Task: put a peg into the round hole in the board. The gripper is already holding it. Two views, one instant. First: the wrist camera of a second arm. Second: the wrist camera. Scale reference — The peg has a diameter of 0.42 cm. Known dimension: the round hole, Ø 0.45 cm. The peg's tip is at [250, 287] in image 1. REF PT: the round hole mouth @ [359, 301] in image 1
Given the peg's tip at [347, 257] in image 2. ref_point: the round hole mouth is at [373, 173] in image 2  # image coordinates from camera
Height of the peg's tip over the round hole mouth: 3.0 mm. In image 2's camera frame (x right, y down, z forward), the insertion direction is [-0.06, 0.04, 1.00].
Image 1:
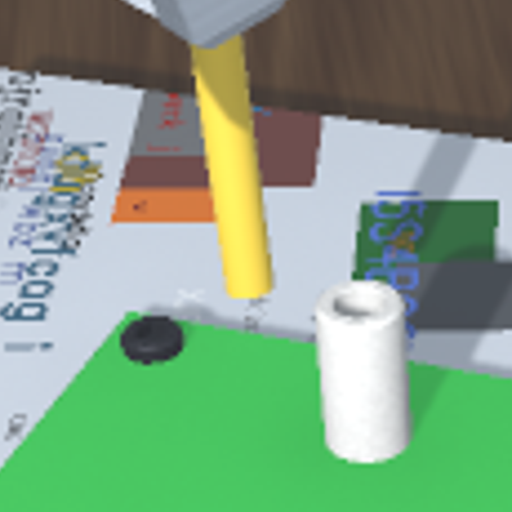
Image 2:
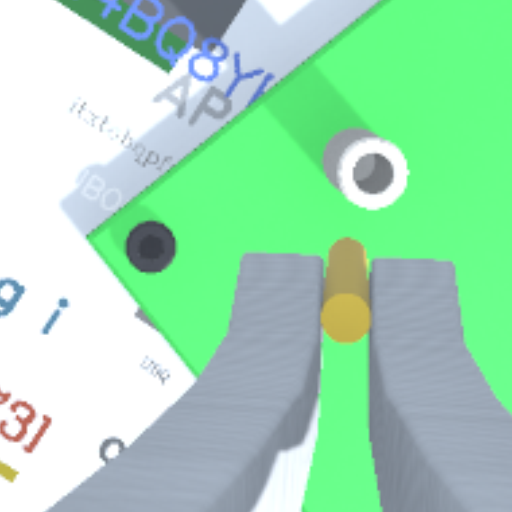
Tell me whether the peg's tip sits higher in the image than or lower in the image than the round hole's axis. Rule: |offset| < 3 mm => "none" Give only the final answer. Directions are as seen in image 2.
Lower

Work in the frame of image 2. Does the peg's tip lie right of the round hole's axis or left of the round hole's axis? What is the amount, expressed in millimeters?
3.3 mm left

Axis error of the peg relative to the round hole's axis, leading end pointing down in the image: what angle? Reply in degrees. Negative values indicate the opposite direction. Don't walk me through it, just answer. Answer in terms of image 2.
1

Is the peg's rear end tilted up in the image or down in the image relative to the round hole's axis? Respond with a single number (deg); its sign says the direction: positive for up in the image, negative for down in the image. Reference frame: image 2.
1

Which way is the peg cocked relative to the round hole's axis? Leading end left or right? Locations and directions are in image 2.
Right

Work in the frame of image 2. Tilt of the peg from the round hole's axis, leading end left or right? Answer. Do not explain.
Right
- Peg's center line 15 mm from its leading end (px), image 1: [227, 126]
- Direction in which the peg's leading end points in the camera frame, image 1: [0.11, 0.87, 0.48]
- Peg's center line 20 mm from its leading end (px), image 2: [346, 283]
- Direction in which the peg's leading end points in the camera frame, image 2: [0.08, 0.07, 0.99]
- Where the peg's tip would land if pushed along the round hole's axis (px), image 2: [343, 253]
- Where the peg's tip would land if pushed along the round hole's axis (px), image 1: [253, 316]

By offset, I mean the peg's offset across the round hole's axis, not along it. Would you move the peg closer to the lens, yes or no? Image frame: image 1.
No

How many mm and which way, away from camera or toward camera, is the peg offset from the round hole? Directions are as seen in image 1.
0.9 mm toward the camera.
